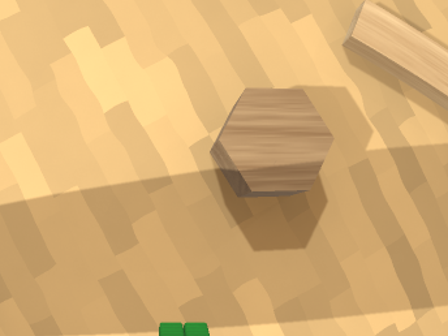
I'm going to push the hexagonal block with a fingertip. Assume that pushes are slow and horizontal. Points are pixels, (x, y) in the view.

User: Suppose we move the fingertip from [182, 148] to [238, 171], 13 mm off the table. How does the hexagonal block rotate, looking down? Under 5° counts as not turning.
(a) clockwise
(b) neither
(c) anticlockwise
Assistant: c
